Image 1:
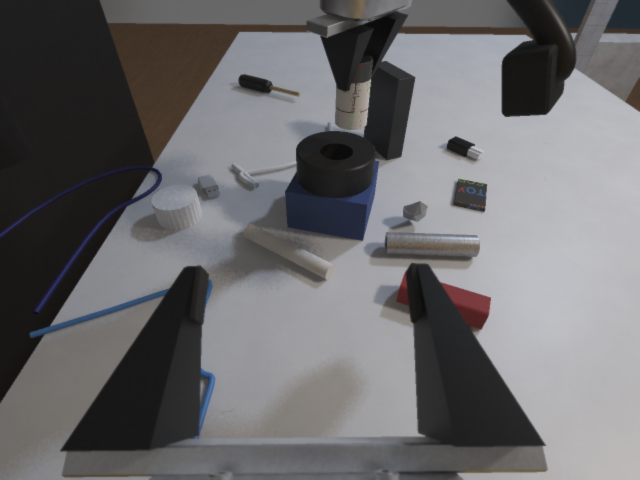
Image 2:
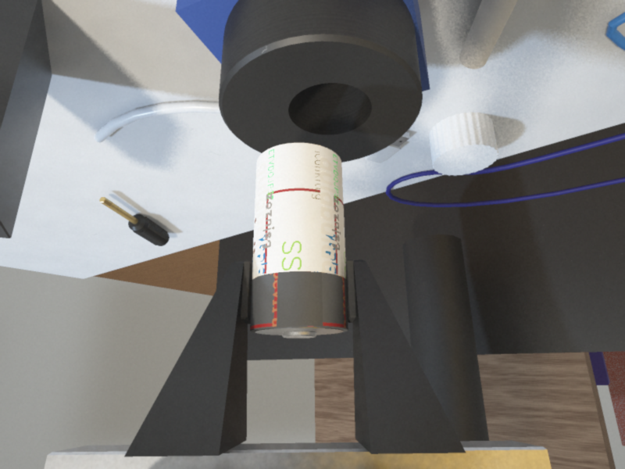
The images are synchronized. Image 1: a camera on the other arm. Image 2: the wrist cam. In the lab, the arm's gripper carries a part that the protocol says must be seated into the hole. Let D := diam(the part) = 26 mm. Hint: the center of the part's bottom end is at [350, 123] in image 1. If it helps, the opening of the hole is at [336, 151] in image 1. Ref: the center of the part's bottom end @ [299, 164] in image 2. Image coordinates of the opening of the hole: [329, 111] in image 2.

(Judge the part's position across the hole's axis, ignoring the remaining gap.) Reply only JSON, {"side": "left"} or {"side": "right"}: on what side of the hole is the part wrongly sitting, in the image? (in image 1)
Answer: {"side": "right"}
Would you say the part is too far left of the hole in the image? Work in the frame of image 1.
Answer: No
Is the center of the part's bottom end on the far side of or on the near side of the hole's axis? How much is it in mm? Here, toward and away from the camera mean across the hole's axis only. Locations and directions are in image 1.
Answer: Far side, 5.4 mm
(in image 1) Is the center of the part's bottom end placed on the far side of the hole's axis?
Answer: Yes
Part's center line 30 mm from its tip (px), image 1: [353, 85]
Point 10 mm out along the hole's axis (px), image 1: [337, 140]
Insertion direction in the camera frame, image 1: [-0.01, 0.73, 0.68]
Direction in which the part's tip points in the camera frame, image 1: [-0.01, 0.73, 0.68]
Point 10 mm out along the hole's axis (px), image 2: [330, 137]
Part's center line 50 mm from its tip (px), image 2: [299, 332]
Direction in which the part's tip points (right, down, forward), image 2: [-0.01, -0.95, 0.32]
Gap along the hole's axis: 23.4 mm
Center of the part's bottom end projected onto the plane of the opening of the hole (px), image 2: [299, 100]
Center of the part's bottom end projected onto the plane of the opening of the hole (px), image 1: [348, 148]
